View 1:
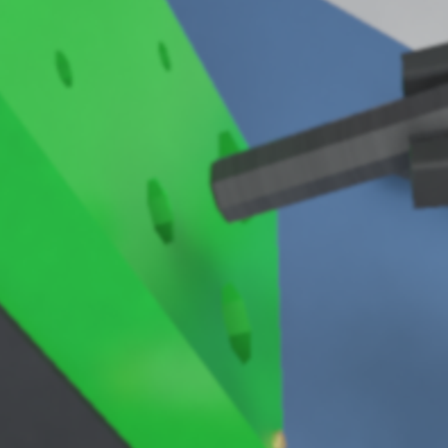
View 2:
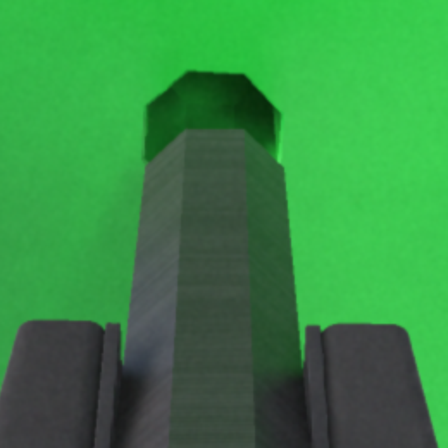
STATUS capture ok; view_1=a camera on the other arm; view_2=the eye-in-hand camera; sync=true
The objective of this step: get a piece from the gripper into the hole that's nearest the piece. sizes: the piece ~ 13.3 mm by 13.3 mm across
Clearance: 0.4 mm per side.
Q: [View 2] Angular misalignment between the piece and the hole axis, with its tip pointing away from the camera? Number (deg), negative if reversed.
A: 1
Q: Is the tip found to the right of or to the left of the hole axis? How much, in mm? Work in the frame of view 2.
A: 0.2 mm right
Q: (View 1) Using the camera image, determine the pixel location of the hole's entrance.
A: (161, 211)
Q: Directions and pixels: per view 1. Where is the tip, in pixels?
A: (219, 192)
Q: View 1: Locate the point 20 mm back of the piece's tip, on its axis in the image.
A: (313, 162)
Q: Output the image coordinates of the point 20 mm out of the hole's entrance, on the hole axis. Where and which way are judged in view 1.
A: (250, 183)
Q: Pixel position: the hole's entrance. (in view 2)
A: (212, 137)
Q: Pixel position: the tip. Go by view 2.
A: (214, 189)
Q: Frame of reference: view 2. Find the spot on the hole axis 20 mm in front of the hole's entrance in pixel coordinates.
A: (211, 218)
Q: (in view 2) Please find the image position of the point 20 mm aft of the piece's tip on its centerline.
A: (213, 284)
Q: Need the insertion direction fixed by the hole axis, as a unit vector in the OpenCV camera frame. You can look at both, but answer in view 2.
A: [0.01, -0.34, 0.94]
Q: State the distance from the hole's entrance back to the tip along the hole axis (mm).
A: 13.4
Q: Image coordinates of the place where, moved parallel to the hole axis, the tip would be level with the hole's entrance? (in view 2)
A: (214, 137)
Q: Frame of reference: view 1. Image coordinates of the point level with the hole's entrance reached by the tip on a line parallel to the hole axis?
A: (161, 210)
